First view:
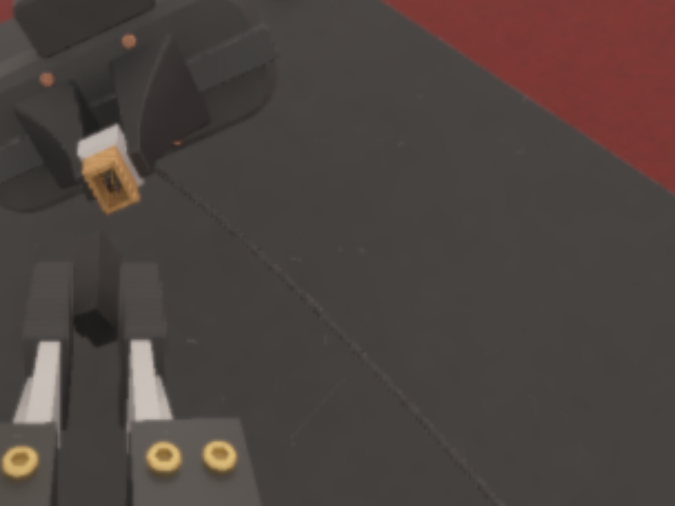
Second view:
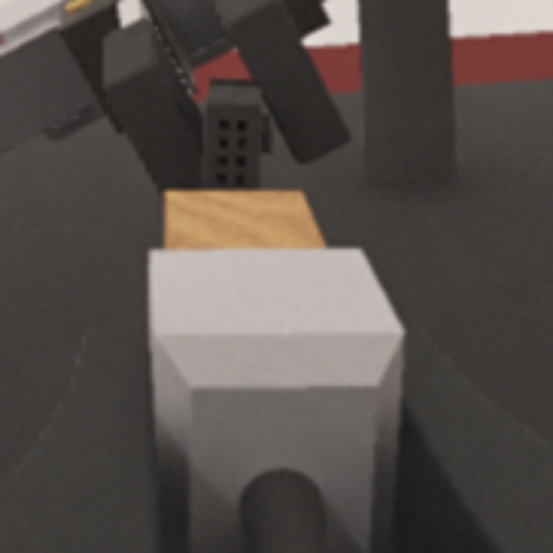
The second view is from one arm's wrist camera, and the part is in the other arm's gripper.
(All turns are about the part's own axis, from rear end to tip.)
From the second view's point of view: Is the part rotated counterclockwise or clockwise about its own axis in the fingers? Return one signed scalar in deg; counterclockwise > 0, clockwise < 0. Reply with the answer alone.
-29.7
